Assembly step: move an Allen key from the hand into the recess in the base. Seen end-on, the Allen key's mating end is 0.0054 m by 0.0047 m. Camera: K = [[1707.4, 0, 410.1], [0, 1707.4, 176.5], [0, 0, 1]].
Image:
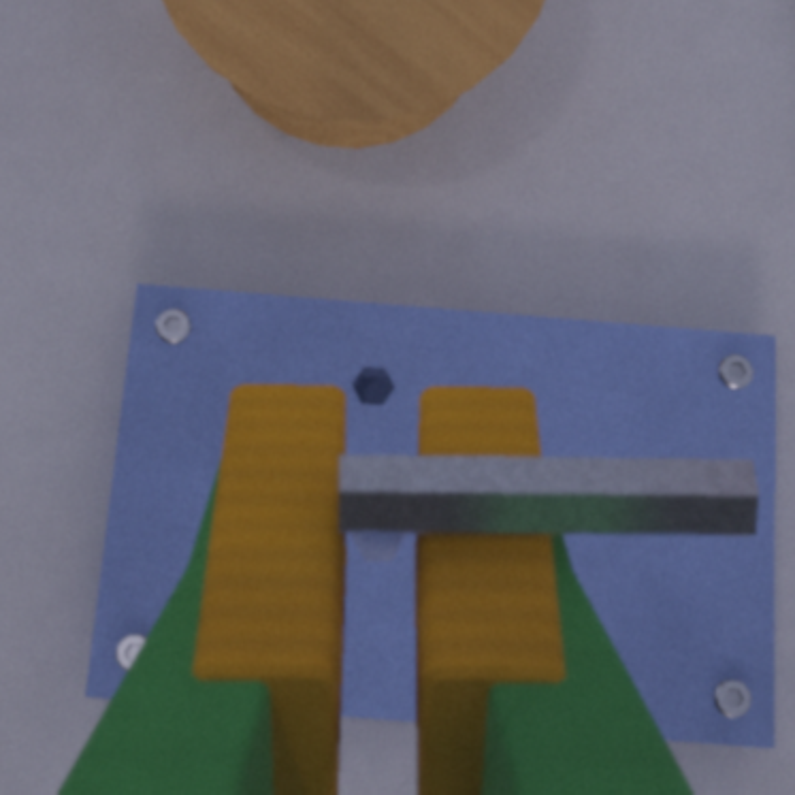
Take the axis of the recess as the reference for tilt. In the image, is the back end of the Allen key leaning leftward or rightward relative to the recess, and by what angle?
Leftward, 2°

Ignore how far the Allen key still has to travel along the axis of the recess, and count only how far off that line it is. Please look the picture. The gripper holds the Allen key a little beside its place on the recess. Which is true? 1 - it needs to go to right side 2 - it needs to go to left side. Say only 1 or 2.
1

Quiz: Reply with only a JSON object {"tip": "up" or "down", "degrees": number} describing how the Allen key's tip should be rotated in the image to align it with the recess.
{"tip": "down", "degrees": 4}

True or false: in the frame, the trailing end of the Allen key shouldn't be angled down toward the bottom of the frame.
True

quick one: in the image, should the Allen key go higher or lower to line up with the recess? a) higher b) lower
a
